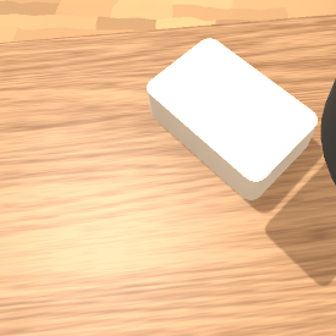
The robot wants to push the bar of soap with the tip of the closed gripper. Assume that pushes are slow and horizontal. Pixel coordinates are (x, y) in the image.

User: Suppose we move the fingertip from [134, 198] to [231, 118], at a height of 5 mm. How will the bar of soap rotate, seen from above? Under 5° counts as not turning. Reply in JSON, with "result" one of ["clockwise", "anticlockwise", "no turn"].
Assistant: {"result": "no turn"}
